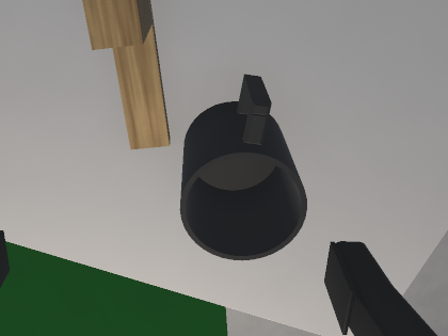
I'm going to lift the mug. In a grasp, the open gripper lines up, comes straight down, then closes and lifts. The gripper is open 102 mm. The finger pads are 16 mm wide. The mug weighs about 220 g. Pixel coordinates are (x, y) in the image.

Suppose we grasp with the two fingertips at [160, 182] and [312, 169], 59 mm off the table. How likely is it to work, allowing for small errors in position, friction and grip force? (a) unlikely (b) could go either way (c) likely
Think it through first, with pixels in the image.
Way in: clear.
The fingers overlap it by 29 mm from their tips.
Width at the pads: 78 mm
Once gripped, the pads press on it head-on.
Weight: about 220 g
Center of mass: [238, 163], 3 mm horizontally from the middle of where it's gripped
The pads can hold that.
Answer: c
